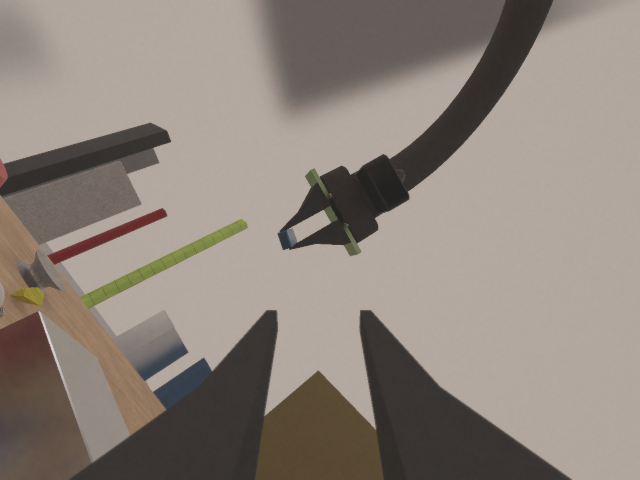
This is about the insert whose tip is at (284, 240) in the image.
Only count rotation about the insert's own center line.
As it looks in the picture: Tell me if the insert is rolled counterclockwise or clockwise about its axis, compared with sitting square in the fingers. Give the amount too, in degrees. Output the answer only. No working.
10.9° clockwise
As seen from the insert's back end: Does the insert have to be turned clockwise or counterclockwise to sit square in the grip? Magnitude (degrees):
10.9° clockwise
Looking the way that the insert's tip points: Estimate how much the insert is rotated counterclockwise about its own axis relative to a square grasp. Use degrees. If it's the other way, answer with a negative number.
10.9
